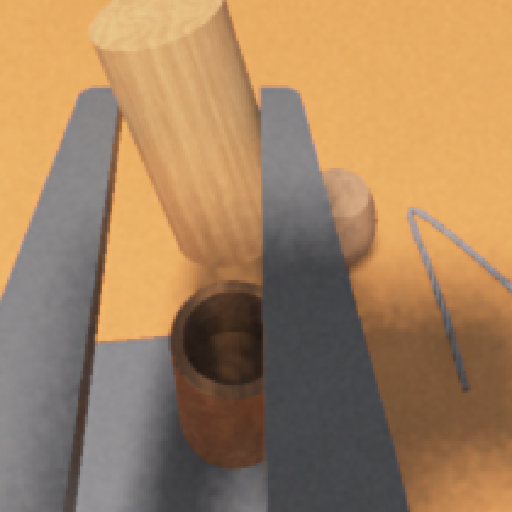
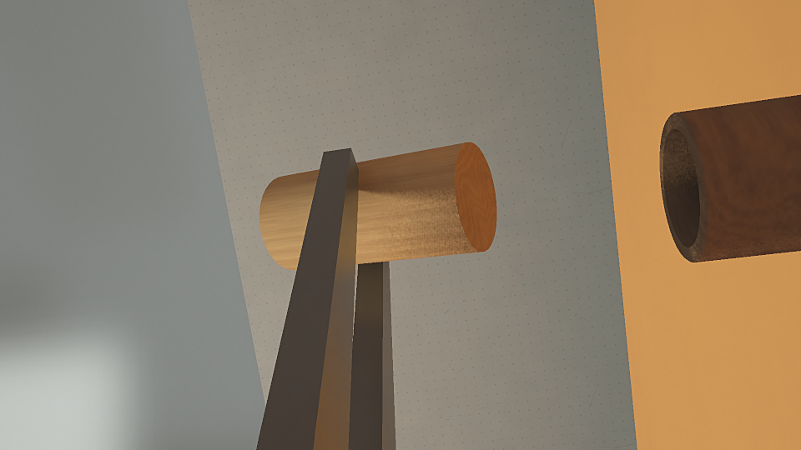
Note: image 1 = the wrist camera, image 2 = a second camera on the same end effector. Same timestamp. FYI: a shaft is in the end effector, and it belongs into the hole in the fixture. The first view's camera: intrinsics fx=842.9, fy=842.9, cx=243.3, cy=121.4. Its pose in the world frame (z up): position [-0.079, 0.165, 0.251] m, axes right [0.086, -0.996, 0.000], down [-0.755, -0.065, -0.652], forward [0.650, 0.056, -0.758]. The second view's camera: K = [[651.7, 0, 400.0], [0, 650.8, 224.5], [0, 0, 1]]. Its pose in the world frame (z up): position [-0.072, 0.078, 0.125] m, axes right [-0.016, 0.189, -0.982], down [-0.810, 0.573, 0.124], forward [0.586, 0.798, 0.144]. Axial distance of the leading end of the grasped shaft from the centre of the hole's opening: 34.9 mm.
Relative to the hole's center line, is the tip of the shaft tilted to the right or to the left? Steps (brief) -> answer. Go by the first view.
Tip at (232, 223)
30 mm back along its center line: (182, 84)
If it were straight, that would be at (230, 109)
The difference has a component of 49.1 px to the left
At about 6.63 px/mm, that's 49.1 / 6.63 = 7.4 mm
Its tail end leans asin(7.4 / 30) = 14° that way, so its tip points to the right
Answer: Right

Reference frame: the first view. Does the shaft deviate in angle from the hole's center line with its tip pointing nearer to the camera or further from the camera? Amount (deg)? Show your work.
Tip at (232, 223)
30 mm back along its center line: (182, 84)
If it were straight, that would be at (230, 109)
The difference has a component of 33.5 px further from the camera
At about 4.89 px/mm, that's 33.5 / 4.89 = 6.9 mm
Its tail end leans asin(6.9 / 30) = 13° that way, so its tip points nearer to the camera
Answer: Nearer, 13°

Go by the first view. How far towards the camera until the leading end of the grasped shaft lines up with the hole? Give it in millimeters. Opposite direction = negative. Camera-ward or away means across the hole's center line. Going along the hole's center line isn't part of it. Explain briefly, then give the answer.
The first view: tip at (232, 223), hole at (233, 336)
The second view: tip at (477, 196), hole at (679, 188)
Let g be the gap along the axis, d the offset away from the first view's camera, and s the offset to the right in the first view
s ≈ 0.3 mm
In the first view it looks 19.1 mm out along the axis: 0.45 g + 0.9 d = 19.1
In the second view it looks 34.3 mm out along the axis: 0.97 g + 0.18 d - 0.19 s = 34.3
Solving: g = 34.7 mm, d = 3.9 mm
Answer: 3.9
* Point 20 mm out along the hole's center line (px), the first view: (232, 286)
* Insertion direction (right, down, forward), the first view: [0.00, 0.65, 0.76]
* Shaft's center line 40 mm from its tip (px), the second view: (302, 221)
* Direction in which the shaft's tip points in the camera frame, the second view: [0.88, -0.11, -0.47]
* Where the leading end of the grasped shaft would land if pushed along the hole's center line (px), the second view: (673, 171)
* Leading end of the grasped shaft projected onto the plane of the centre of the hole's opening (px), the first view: (234, 318)

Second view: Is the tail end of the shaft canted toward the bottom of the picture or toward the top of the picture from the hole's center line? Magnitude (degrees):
0°

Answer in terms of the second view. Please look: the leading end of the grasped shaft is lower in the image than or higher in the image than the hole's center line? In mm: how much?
Higher, 3.1 mm
